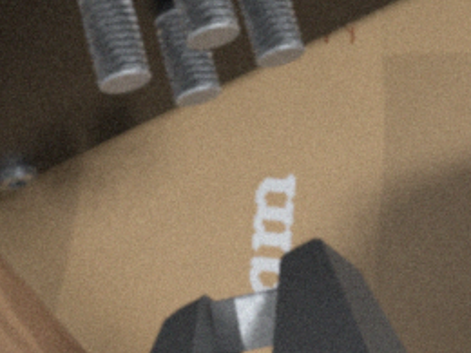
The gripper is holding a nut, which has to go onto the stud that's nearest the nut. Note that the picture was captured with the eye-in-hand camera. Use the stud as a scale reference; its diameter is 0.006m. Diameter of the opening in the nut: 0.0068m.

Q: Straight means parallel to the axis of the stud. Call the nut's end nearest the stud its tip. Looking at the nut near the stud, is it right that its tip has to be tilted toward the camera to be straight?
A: No
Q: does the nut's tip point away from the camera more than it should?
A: no
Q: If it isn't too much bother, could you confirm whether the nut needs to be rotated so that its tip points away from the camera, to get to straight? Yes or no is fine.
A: Yes
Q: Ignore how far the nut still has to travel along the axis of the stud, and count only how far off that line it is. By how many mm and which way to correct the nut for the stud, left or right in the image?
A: 1.6 mm right
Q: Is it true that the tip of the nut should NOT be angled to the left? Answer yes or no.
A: no
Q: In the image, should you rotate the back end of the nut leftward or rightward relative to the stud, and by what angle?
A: Rightward, 4°
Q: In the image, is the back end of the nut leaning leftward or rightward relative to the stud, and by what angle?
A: Leftward, 4°
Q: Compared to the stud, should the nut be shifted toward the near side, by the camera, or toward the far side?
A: Toward the near side, 1.3 mm.
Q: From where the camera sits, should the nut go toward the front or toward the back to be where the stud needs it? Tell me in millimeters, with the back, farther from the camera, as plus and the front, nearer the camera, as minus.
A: -1.3 mm
